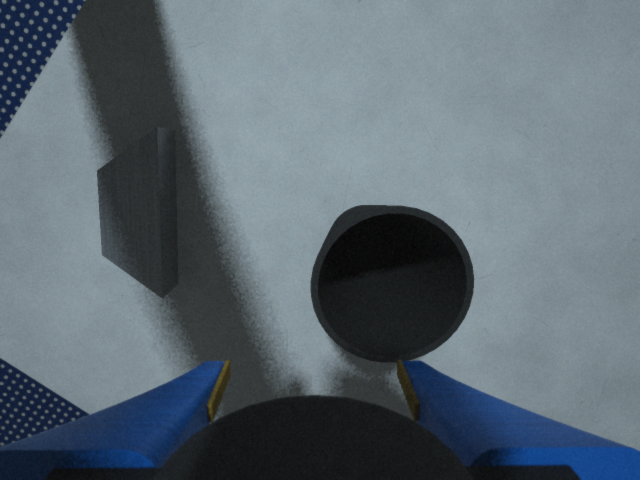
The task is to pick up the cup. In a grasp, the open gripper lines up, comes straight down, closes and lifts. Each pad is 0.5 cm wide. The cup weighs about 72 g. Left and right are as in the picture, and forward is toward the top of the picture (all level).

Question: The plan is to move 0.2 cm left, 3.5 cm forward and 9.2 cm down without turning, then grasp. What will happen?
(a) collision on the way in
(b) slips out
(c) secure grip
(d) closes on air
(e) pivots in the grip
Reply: a
